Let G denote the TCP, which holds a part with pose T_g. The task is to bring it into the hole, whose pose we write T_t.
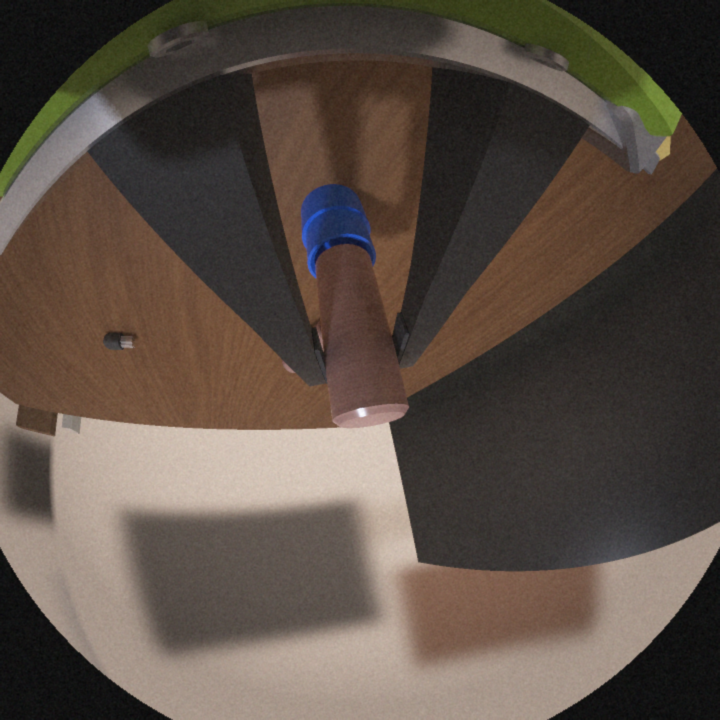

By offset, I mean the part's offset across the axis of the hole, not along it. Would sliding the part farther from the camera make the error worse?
No
